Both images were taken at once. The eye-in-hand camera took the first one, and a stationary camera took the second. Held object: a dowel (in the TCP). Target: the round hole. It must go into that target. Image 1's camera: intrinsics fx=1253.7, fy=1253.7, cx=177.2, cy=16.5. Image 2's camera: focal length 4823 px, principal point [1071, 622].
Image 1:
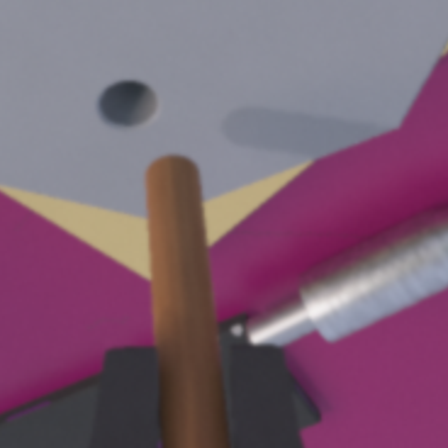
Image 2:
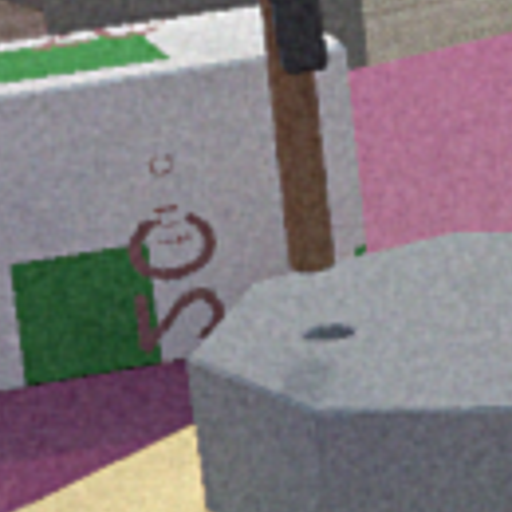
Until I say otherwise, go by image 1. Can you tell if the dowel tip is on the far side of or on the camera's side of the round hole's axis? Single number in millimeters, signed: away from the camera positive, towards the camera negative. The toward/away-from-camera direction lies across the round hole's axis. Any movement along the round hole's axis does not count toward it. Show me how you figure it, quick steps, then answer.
Image 1: tip at [172, 173], round hole at [129, 105]
Image 2: tip at [312, 267], round hole at [328, 332]
Let g be the gap along the axis, d the offset away from image 1's camera, and s the offset to the right in image 1
s ≈ 4.0 mm
In image 1 it looks 7.0 mm out along the axis: 0.62 g + 0.79 d - 0.02 s = 7.0
In image 2 it looks 7.9 mm out along the axis: 0.96 g - 0.03 d - 0.29 s = 7.9
Solving: g = 9.5 mm, d = 1.5 mm
=> 1.5
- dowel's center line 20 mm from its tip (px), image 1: [185, 325]
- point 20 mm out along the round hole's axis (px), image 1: [135, 239]
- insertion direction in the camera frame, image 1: [-0.06, -0.56, 0.83]
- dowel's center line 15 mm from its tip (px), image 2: [299, 145]
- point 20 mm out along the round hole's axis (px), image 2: [311, 171]
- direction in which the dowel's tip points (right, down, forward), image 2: [0.05, 0.93, 0.36]
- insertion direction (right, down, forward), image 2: [0.05, 0.93, 0.36]
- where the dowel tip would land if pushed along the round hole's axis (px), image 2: [320, 343]
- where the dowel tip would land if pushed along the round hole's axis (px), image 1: [167, 114]
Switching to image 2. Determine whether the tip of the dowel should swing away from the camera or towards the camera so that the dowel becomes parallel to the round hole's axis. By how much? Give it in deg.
0°
